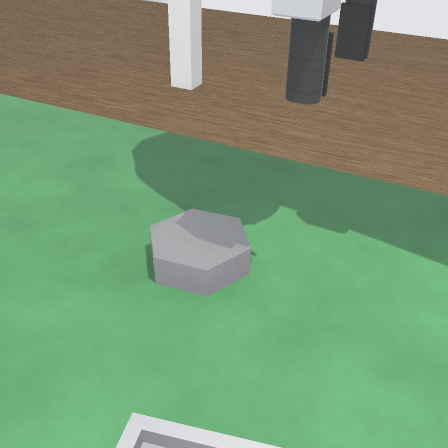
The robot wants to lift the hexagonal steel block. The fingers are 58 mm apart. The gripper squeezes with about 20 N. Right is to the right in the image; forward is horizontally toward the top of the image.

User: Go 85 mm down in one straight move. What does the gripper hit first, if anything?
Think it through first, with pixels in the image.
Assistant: Path of the gripper's tip: (330, 74) to (312, 218)
Height above the table: 114 mm to 29 mm
Nothing is in the way.
Answer: Nothing
